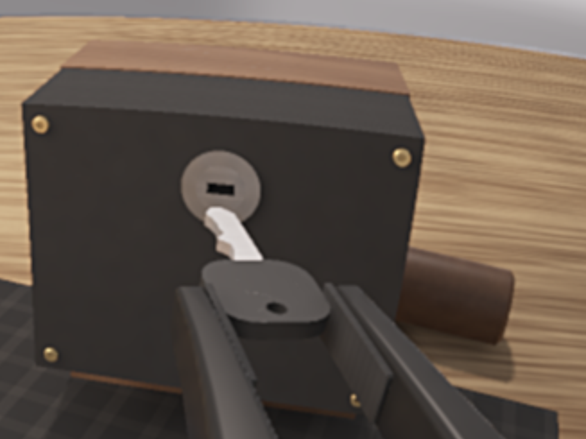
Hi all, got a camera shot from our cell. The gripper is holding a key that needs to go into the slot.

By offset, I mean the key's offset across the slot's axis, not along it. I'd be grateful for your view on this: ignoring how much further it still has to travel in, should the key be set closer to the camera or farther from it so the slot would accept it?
farther
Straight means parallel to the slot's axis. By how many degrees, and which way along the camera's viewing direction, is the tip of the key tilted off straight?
3.7° away from the camera
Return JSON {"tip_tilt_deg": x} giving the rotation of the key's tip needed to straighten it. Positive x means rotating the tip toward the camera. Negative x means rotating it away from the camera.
{"tip_tilt_deg": 3.7}
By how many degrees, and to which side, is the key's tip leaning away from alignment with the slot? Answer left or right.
21.6 degrees, left
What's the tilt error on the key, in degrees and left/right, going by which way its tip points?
21.6° left
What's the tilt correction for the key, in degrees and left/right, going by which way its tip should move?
21.6° right
